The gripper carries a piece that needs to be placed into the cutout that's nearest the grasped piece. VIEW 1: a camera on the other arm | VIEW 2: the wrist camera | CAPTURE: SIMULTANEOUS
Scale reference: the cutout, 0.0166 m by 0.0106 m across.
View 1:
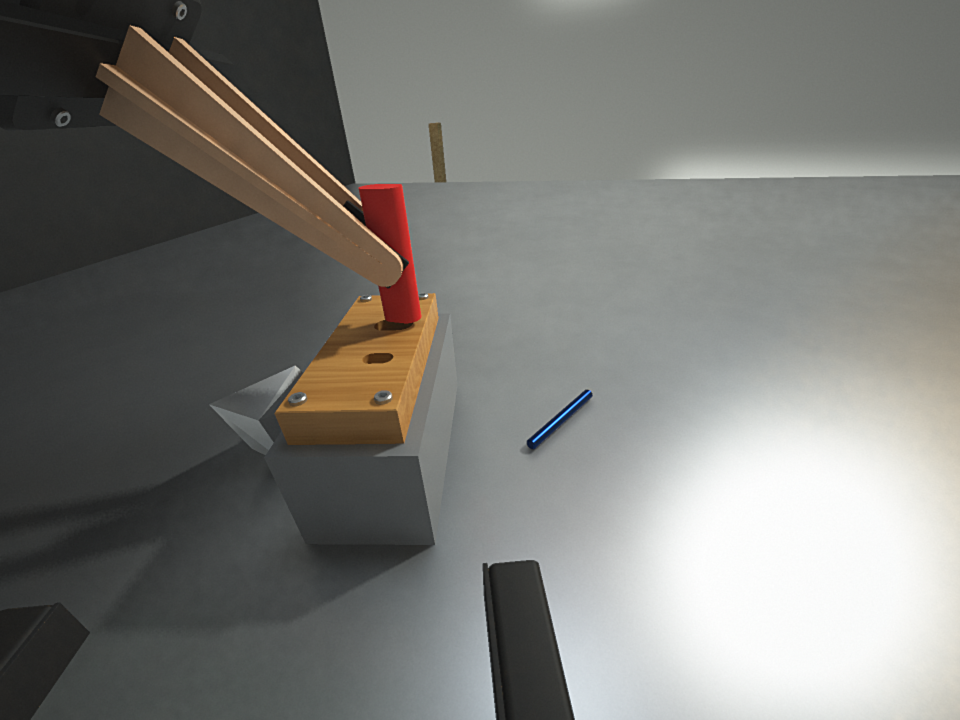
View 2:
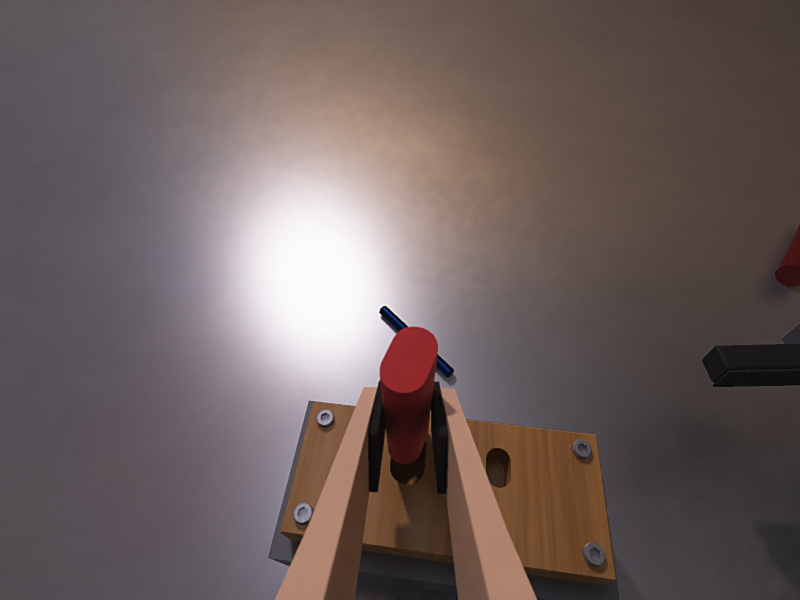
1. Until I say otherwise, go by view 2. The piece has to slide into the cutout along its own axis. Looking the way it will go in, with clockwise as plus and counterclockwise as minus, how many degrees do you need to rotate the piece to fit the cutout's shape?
-16°
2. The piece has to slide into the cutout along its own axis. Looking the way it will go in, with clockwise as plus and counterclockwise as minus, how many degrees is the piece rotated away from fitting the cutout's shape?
+16°
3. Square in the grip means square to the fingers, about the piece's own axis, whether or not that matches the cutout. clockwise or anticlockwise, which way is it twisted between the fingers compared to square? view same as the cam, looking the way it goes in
clockwise
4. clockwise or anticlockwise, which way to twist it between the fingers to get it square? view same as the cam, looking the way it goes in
anticlockwise
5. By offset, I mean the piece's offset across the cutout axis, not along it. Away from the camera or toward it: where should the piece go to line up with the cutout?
Toward it
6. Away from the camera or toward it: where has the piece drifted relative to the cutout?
Away from it
